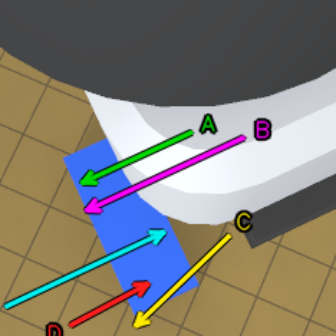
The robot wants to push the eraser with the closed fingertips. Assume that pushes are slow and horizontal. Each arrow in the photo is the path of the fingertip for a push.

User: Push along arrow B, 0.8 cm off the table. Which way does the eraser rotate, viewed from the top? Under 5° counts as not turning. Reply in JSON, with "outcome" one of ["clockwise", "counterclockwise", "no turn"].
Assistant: {"outcome": "counterclockwise"}
